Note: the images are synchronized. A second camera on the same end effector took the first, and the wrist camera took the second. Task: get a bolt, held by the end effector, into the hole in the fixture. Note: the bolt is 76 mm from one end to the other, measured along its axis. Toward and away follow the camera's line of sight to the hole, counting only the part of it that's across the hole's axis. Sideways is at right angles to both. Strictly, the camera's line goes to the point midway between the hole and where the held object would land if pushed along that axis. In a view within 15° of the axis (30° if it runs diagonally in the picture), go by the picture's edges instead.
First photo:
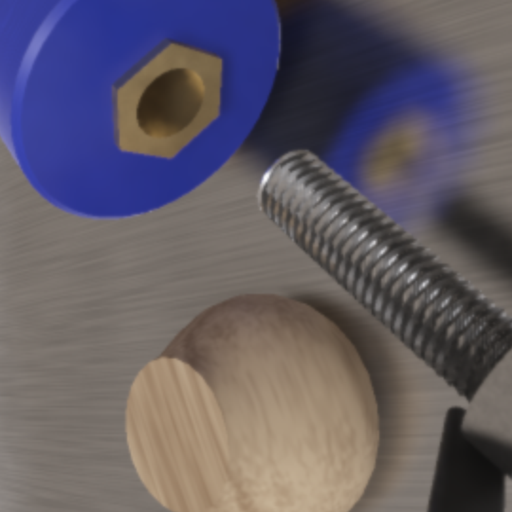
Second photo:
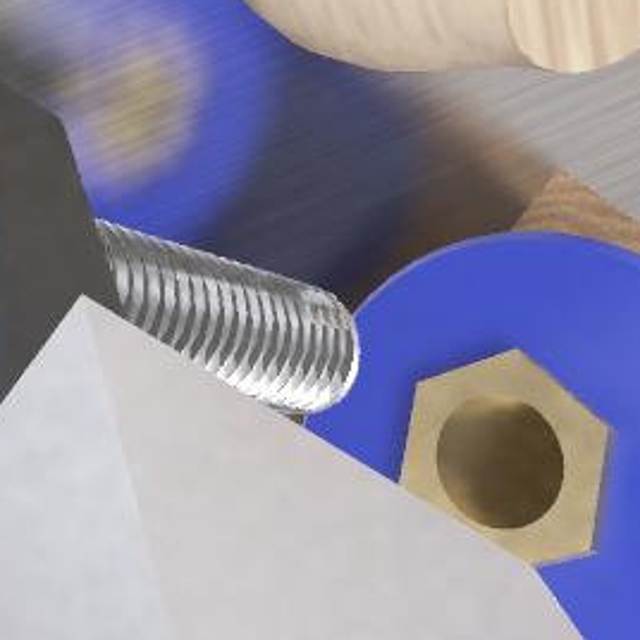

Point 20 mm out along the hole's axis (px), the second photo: (415, 435)
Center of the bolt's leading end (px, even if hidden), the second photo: (305, 350)
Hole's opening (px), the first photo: (170, 103)
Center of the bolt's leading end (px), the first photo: (287, 182)
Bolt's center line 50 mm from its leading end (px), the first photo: (460, 333)
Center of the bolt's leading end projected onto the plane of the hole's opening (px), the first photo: (213, 113)
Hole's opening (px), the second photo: (497, 460)
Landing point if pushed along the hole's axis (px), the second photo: (426, 392)
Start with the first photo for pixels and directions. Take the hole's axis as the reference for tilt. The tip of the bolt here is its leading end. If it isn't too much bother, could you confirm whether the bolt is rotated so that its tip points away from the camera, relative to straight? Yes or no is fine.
Yes
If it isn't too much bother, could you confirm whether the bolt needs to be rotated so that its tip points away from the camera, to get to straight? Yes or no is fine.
No
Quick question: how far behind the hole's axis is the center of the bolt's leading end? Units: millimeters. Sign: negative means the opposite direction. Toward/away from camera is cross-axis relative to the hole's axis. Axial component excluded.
+11.7
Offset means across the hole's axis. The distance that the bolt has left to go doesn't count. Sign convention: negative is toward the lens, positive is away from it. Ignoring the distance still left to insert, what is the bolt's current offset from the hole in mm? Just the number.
11.7
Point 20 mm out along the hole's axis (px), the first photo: (219, 151)
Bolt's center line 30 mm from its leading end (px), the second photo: (155, 311)
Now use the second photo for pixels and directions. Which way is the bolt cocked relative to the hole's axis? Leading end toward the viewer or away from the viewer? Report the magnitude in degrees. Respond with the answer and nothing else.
Away, 2°
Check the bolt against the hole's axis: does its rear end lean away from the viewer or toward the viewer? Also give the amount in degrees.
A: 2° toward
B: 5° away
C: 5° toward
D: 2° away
A
